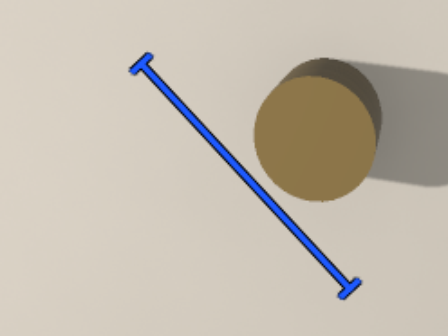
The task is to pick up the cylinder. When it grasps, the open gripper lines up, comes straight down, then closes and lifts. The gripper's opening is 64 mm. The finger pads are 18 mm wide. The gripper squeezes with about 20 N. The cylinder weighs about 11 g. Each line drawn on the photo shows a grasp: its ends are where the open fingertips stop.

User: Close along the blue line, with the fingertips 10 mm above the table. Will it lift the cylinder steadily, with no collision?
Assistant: No.
